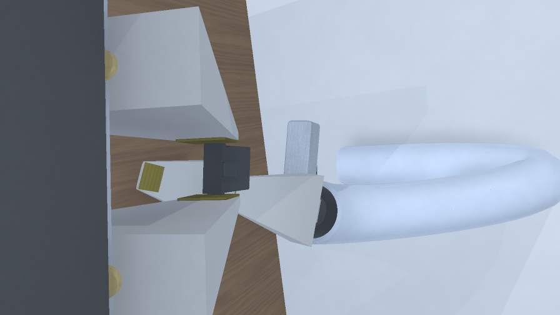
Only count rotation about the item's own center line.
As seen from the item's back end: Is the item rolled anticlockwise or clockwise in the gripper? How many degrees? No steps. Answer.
clockwise, 4°
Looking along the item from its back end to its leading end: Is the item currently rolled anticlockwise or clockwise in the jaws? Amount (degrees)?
clockwise, 4°
